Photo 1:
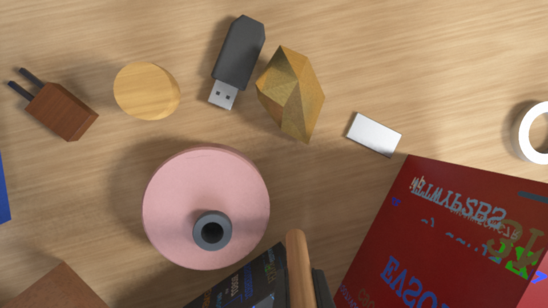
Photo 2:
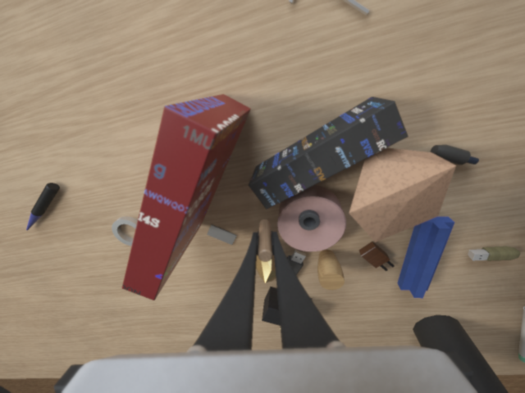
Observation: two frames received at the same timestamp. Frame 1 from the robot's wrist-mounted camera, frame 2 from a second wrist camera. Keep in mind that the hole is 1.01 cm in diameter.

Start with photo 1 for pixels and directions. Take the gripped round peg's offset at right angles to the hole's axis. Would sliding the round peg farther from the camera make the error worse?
Yes
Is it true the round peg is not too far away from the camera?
No
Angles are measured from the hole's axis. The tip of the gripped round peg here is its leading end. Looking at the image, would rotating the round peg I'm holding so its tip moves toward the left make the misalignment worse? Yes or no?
No
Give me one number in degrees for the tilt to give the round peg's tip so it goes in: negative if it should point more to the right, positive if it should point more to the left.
+8°
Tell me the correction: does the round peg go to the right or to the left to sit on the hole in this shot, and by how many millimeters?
To the left, 36.2 millimeters
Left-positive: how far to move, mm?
36.2 mm
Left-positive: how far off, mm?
-36.2 mm
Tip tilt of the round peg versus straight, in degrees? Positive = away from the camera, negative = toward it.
-11°
